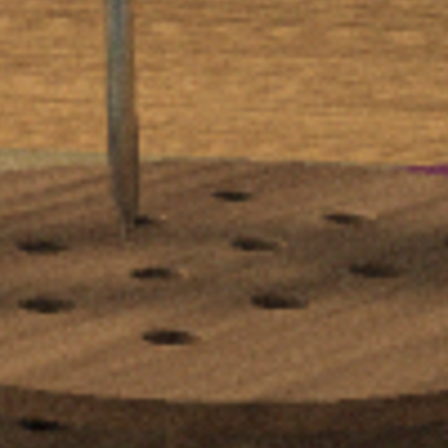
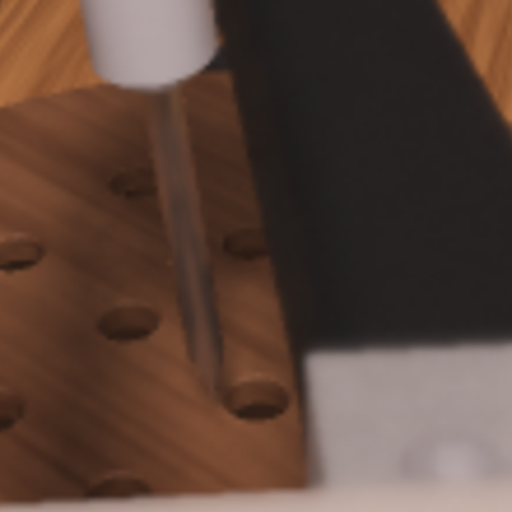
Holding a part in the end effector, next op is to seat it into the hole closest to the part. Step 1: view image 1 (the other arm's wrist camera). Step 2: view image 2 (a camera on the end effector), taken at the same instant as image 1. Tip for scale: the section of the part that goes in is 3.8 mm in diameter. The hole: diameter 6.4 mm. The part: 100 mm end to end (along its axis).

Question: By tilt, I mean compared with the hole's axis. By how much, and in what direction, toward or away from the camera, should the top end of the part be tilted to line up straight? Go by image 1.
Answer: 5° toward the camera
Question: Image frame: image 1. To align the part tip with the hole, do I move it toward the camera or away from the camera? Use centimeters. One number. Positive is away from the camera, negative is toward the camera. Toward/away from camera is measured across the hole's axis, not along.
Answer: -0.40
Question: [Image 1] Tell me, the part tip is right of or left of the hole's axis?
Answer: left
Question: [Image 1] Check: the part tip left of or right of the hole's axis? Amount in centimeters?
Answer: left, 0.37 cm
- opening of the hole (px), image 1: [157, 272]
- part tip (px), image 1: [127, 240]
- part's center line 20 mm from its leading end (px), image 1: [120, 75]
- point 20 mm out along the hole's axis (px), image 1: [159, 108]
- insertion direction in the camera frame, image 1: [0.01, 0.94, 0.33]
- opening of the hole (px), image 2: [256, 396]
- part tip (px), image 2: [213, 396]
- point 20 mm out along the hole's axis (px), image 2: [246, 224]
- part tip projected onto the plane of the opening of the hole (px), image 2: [215, 421]
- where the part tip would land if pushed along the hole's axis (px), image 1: [127, 264]
